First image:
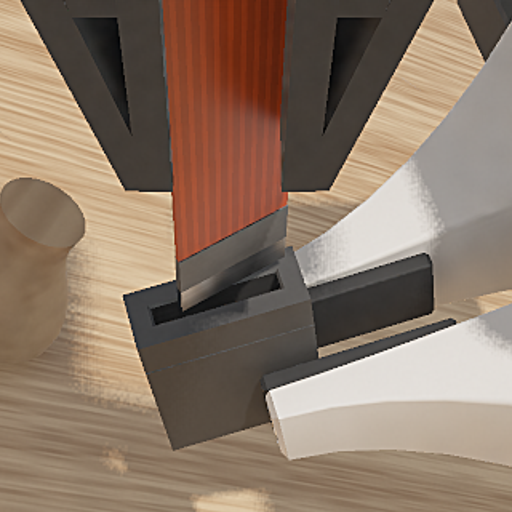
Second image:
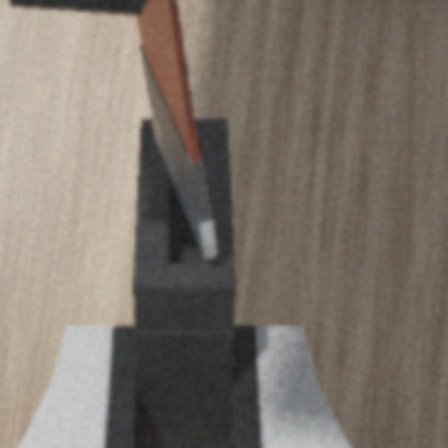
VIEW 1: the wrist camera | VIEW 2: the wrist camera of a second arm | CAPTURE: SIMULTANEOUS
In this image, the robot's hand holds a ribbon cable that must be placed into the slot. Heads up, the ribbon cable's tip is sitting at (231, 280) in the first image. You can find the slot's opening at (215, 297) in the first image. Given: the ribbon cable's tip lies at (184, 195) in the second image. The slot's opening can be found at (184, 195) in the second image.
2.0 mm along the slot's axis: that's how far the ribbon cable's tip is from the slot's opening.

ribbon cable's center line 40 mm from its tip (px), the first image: (233, 33)
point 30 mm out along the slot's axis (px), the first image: (169, 112)
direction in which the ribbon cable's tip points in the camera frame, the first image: [0.00, 0.38, 0.92]
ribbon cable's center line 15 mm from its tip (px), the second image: (160, 45)
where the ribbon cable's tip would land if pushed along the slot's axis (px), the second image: (184, 214)
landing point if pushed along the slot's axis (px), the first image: (234, 291)

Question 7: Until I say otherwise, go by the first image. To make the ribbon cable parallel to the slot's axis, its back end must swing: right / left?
left

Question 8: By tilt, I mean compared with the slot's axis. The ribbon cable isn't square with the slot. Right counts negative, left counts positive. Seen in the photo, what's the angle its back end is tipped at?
-6°

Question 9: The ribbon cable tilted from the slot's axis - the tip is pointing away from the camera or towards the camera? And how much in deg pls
away, 6°

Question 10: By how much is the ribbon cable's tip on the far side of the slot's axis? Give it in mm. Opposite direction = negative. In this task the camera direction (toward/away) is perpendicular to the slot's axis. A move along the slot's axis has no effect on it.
0

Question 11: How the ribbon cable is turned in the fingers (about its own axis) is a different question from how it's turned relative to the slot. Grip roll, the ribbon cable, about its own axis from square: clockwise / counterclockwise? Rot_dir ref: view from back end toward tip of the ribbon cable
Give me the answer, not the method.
counterclockwise

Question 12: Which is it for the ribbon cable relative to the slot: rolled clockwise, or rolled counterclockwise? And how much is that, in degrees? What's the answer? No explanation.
counterclockwise, 17°

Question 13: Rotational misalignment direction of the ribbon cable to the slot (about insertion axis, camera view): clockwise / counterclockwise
counterclockwise

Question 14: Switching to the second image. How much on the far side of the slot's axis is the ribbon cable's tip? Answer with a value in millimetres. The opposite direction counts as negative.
-2

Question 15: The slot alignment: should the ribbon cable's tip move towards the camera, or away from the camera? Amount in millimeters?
away, 2 mm
